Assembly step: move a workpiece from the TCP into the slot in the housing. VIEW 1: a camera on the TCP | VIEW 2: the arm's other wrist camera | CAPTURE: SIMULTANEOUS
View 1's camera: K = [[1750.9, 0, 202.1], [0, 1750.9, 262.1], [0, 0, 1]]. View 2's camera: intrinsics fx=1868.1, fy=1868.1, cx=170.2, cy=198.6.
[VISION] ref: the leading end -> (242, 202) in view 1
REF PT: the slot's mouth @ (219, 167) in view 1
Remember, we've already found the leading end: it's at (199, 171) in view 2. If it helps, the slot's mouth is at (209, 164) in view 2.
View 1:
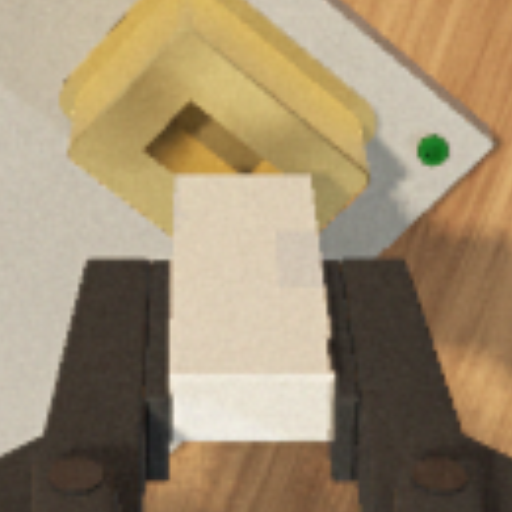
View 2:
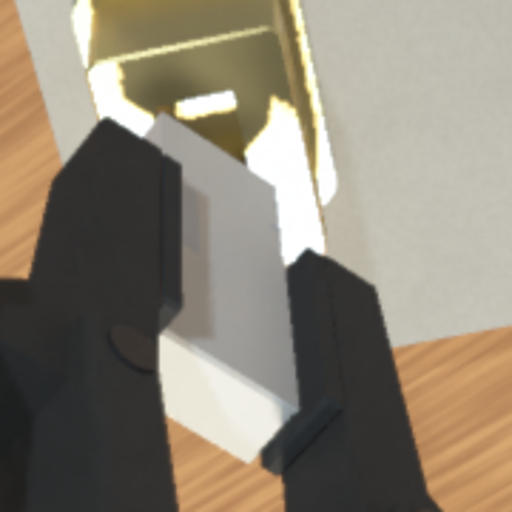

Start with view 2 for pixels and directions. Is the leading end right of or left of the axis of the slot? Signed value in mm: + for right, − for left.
-1.2
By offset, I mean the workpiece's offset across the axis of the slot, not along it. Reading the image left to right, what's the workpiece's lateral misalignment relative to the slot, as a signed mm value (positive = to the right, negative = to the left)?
-1.2 mm
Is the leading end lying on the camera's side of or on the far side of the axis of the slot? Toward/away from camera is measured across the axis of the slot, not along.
Camera's side
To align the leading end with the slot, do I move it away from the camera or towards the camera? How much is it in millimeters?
2.6 mm away
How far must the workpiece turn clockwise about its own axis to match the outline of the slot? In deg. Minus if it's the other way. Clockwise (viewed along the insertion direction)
41.2
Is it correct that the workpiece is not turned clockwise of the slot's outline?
Yes
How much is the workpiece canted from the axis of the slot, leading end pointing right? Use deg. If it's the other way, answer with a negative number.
0.0
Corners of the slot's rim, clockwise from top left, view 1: (190, 99), (296, 184), (247, 232), (142, 150)
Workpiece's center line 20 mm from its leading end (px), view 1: (246, 291)
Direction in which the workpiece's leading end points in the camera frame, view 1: [0.00, -0.49, 0.87]
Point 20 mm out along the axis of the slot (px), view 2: (213, 257)
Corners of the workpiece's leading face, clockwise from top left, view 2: (162, 114), (270, 184), (234, 226), (127, 158)
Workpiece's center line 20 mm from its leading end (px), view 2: (202, 269)
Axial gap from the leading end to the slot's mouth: 6.4 mm
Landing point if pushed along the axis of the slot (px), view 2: (198, 144)
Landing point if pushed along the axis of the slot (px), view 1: (241, 177)
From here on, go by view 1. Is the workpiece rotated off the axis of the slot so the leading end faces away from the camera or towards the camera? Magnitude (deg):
0.0°
